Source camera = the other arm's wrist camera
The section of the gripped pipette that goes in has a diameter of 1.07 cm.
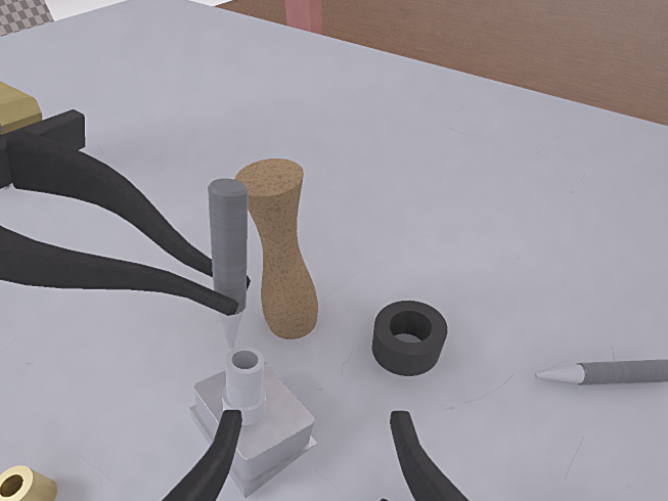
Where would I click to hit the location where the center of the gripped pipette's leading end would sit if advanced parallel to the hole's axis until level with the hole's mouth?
(231, 350)
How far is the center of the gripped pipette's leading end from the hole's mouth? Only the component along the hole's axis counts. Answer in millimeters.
2 mm
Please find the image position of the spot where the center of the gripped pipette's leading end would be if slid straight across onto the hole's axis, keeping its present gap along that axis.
(245, 356)
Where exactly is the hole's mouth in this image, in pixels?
(245, 359)
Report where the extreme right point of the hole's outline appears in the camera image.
(258, 359)
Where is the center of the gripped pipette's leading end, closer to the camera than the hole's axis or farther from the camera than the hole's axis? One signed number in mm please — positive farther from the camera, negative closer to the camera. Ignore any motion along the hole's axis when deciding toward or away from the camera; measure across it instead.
6
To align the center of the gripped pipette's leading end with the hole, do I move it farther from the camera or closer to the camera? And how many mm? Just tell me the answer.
closer, 6 mm
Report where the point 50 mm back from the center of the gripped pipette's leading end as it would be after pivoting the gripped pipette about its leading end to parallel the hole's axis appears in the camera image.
(229, 243)
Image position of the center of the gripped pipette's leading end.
(231, 346)
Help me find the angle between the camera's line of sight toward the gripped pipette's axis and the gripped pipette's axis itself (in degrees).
46°
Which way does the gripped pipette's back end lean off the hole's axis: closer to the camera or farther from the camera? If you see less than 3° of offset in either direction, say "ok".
ok
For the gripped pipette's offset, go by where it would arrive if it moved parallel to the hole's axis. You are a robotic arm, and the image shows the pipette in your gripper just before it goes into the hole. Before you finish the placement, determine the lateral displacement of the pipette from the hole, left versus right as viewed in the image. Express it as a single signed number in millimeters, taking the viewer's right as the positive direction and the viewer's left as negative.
-6 mm
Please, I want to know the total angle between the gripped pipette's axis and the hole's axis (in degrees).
0°
